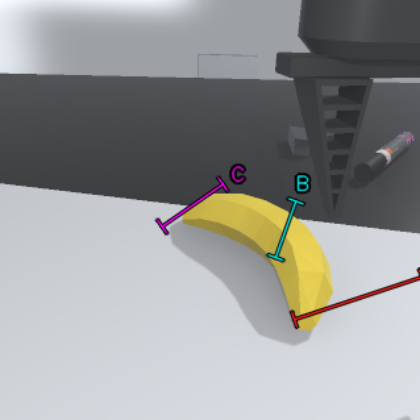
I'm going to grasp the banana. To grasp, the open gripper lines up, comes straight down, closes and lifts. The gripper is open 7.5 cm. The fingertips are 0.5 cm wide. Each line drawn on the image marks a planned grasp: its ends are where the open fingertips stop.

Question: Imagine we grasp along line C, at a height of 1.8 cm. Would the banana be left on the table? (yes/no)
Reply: yes
